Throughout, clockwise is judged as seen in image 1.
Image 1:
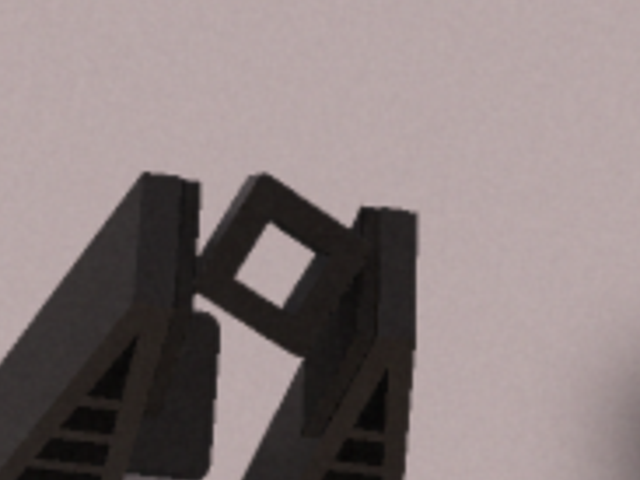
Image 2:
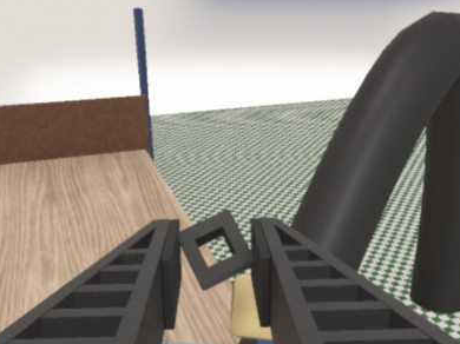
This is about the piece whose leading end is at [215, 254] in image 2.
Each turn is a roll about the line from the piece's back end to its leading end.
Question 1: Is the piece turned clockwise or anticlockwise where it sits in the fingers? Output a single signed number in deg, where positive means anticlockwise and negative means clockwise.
-25
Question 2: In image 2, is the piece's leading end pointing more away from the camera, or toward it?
away
